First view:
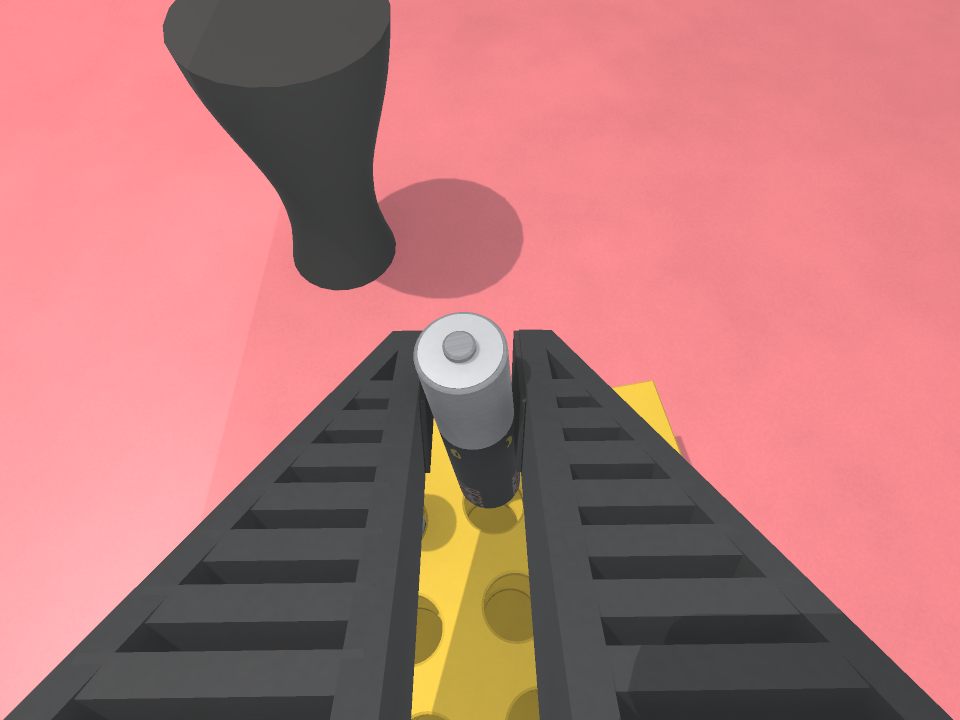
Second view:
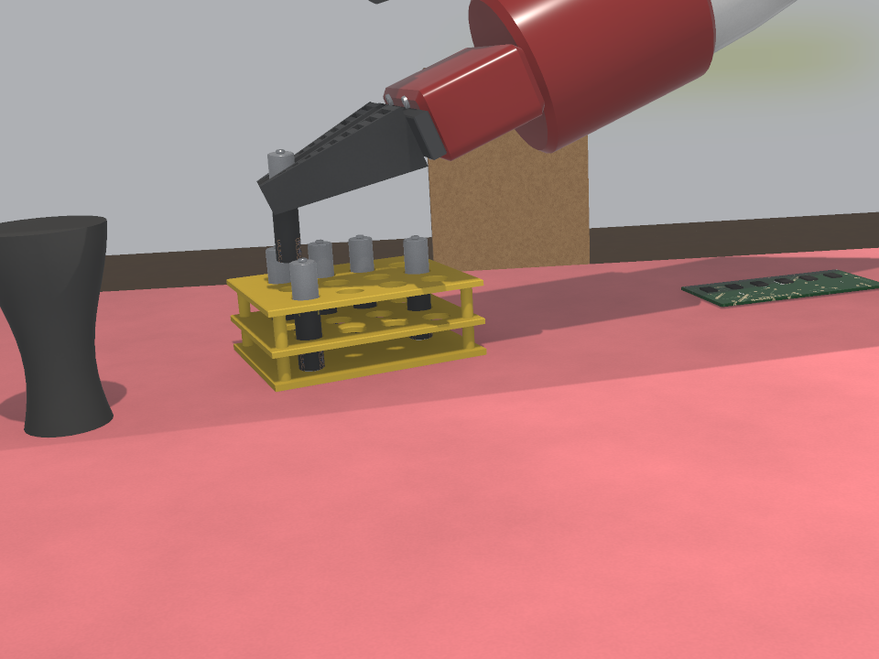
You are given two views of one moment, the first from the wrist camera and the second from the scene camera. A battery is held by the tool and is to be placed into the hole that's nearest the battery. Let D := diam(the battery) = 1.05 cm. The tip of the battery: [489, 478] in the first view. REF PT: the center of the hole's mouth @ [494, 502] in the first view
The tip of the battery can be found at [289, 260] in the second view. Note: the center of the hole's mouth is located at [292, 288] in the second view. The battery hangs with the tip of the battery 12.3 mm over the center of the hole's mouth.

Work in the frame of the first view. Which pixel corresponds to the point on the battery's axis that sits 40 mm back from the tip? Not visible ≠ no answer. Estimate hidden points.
[464, 367]
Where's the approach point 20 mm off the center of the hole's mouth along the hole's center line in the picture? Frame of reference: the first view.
[497, 465]
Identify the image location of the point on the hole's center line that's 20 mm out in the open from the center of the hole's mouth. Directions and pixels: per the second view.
[288, 241]
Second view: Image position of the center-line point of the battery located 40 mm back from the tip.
[281, 163]
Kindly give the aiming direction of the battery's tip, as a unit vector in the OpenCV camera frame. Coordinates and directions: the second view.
[0.03, 0.94, 0.34]
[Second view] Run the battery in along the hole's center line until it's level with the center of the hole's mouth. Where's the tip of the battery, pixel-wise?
[291, 289]
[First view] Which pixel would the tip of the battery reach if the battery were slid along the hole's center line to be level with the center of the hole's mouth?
[488, 500]
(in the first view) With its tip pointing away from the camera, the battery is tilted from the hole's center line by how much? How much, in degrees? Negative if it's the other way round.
1
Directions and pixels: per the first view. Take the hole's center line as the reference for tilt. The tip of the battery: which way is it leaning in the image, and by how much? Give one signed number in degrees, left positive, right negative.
-5°
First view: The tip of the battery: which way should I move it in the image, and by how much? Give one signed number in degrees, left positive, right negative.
5°
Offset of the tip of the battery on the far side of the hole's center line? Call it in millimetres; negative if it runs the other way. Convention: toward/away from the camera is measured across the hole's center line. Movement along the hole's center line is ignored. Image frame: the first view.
0.3
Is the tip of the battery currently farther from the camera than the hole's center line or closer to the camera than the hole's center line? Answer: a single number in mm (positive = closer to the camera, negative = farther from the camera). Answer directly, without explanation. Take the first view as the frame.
-0.3
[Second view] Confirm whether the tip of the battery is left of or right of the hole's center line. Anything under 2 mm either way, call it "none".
none
